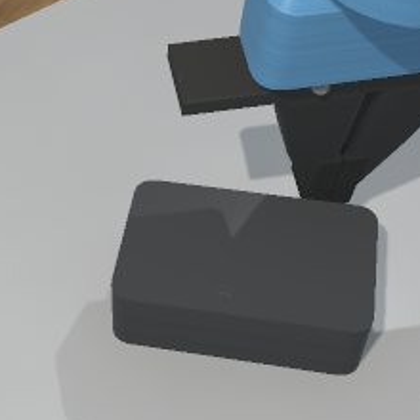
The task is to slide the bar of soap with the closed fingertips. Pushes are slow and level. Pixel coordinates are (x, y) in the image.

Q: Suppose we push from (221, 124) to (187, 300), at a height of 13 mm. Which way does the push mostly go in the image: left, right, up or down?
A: down

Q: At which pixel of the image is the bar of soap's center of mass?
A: (244, 274)

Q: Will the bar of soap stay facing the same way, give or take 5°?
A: No.
